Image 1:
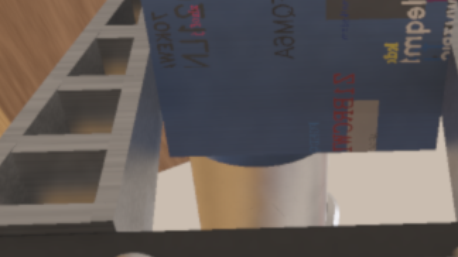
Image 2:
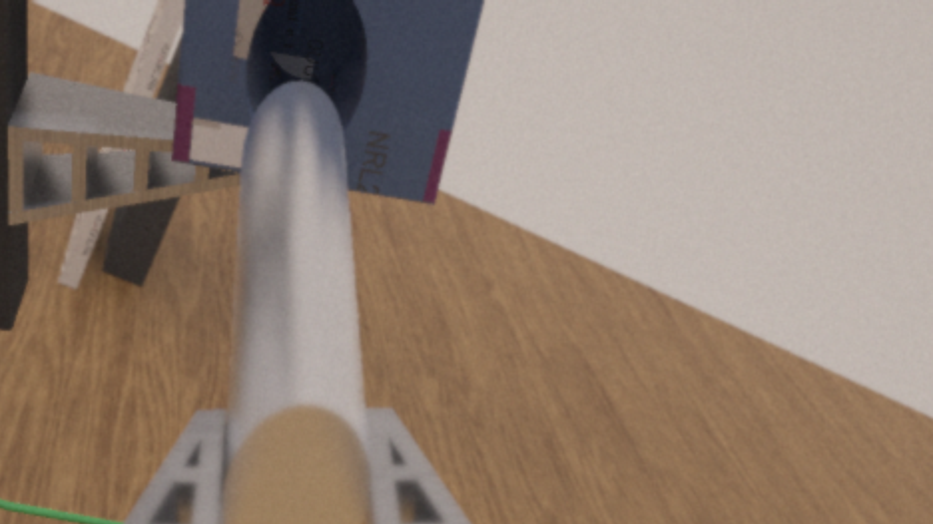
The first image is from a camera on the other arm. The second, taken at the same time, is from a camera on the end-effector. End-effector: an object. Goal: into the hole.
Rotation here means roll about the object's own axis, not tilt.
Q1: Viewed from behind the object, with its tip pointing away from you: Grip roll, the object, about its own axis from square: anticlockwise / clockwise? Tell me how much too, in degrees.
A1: 7° clockwise
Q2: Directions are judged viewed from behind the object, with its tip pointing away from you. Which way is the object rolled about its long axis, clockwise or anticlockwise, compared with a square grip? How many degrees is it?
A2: 7° clockwise
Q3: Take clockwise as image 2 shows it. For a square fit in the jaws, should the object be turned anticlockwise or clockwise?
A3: Anticlockwise
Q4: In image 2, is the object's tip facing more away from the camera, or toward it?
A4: Away
